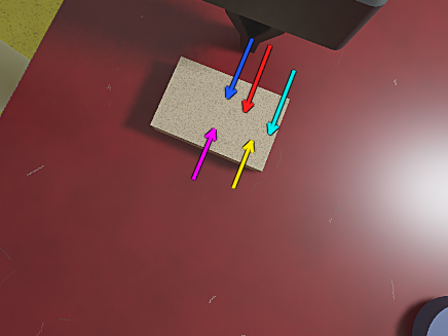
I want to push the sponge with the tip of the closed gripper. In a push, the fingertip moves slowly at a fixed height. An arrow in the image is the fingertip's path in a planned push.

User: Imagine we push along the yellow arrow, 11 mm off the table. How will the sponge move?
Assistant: It slides, and turns counterclockwise by about 25° (seen from above).
